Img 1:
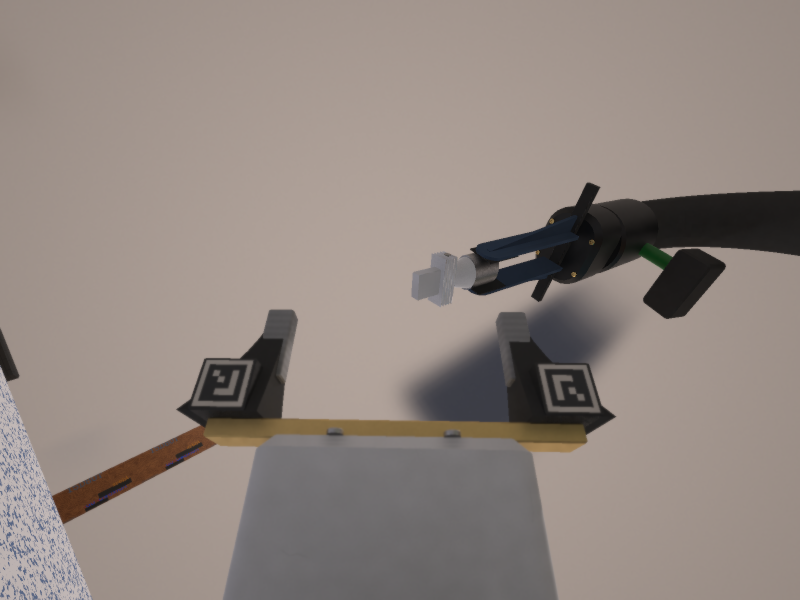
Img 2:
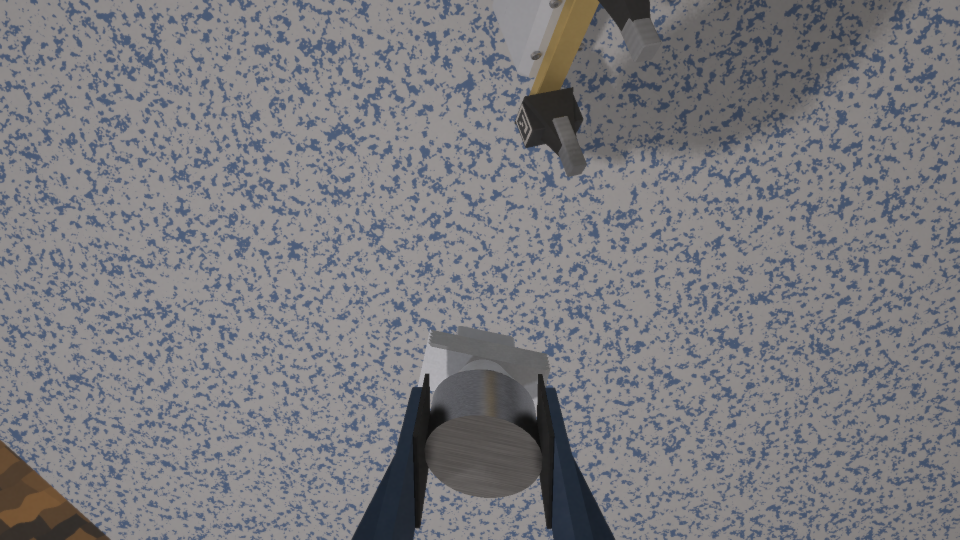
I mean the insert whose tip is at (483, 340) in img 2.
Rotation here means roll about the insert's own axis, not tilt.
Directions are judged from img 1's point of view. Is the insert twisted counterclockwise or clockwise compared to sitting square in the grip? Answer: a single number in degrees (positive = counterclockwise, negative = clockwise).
12
